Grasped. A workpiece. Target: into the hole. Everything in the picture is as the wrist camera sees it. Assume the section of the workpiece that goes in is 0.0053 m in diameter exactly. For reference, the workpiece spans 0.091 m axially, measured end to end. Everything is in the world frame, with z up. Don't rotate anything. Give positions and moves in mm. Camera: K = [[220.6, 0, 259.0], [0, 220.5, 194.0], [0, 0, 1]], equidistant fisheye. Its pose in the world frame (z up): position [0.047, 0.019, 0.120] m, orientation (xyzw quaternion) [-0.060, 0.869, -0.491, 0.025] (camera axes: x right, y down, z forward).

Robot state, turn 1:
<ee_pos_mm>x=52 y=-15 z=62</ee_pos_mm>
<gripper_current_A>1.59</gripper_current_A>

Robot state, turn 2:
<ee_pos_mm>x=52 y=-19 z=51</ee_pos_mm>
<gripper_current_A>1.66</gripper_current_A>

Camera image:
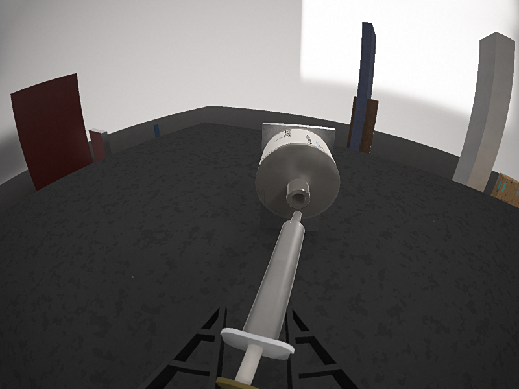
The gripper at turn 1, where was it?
x=52 y=-15 z=62

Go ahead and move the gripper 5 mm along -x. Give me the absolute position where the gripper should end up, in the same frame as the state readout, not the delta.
x=47 y=-19 z=51
